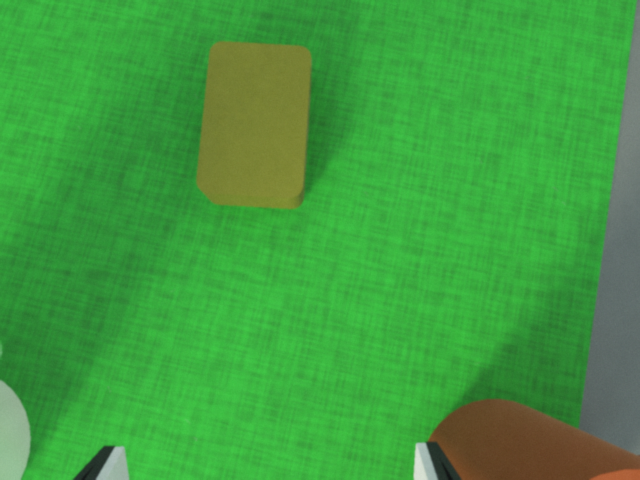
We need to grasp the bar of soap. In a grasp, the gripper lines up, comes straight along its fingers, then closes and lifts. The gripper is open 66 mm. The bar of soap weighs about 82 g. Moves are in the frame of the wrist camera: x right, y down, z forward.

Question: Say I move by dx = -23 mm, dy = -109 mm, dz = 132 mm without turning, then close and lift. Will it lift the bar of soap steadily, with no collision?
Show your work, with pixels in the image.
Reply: Open fingertips: (191, 129) and (317, 129)
Their height above the table: 15 mm
Way in: clear.
The fingers overlap it by 12 mm from their tips.
Width at the pads: 52 mm
Once gripped, the pads press on it head-on.
Weight: about 82 g
Center of mass: (258, 127)
The pads can hold that.
Answer: Yes

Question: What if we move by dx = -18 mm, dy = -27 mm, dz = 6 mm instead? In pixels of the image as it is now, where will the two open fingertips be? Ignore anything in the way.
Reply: (64, 340) and (335, 338)

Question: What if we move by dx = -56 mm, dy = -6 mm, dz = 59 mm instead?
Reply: (42, 365) and (226, 363)
